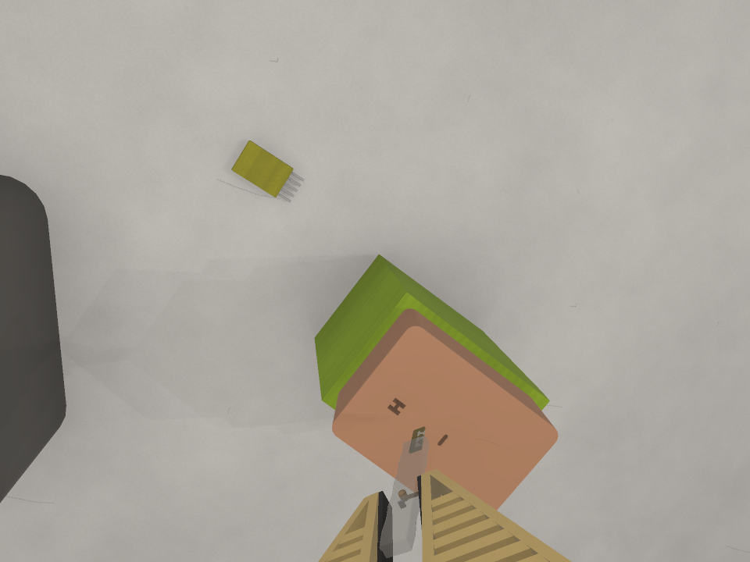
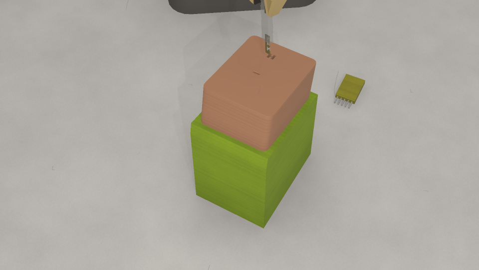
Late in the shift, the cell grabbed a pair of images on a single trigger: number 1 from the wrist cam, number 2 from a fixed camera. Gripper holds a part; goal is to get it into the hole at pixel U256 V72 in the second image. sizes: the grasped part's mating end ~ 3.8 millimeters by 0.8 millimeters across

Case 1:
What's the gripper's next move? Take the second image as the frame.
Tilt the part's rear end 9 degrees right and 9 degrees to the near side, pivoting on its tip. Twist it 25 degrees counterclockwise, as seen from its rear end. Shift the part 5 mm left and 9 mm to the near side. Then slide it straight in.

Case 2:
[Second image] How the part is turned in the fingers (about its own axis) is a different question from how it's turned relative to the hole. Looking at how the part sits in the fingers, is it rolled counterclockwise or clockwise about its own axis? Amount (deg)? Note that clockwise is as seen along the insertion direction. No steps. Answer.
1 degree counterclockwise
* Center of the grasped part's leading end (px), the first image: (419, 429)
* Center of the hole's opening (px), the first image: (442, 440)
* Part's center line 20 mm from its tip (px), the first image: (410, 471)
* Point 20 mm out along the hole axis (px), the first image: (452, 474)
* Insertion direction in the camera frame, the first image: [0.00, -0.15, 0.99]
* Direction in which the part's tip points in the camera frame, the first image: [0.18, -0.25, 0.95]
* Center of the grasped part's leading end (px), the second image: (267, 53)
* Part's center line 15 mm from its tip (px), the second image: (267, 27)
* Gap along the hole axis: 7 mm
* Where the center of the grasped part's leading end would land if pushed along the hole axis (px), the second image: (266, 63)
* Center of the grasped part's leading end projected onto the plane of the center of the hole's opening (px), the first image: (417, 419)
